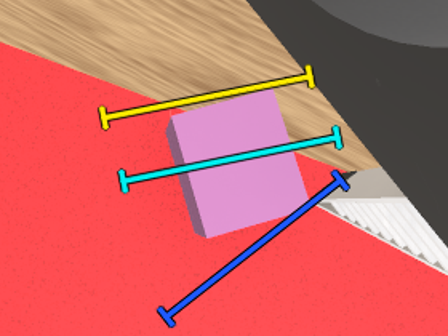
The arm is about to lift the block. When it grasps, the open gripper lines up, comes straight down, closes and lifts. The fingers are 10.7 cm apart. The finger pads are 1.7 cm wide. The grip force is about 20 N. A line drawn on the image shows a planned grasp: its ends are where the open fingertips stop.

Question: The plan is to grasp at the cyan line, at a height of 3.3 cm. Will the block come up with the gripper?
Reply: Yes.
